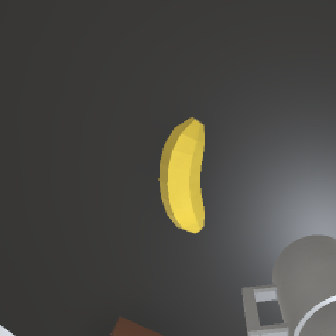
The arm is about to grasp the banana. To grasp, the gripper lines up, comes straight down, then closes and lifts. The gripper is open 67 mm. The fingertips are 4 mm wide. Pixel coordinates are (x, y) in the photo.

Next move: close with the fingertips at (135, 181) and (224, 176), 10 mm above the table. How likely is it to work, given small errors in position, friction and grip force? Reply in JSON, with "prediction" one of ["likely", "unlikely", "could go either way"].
{"prediction": "likely"}
